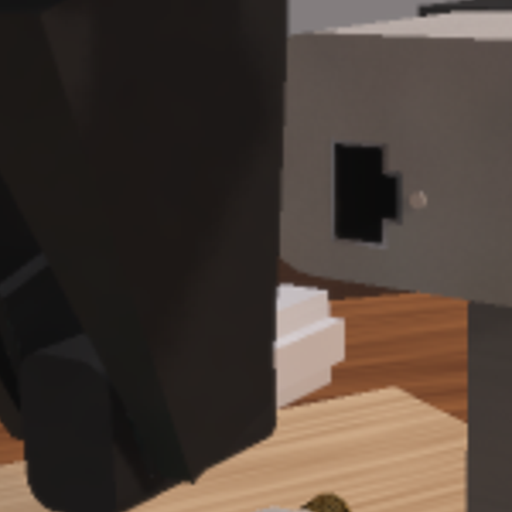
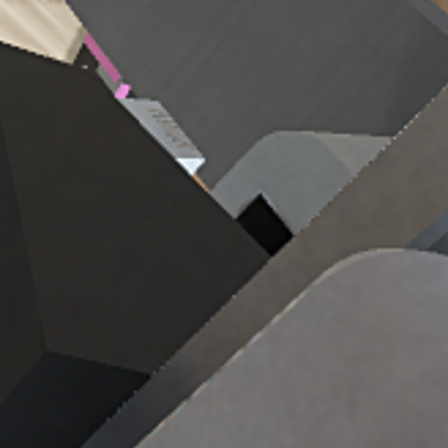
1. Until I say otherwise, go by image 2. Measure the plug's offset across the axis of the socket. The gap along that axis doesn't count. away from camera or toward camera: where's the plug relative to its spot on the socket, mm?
away from camera, 9.4 mm
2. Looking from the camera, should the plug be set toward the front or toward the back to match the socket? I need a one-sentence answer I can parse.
It should be set toward the front.
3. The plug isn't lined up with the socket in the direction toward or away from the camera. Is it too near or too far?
Too far
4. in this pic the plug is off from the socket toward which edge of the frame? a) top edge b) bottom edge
a
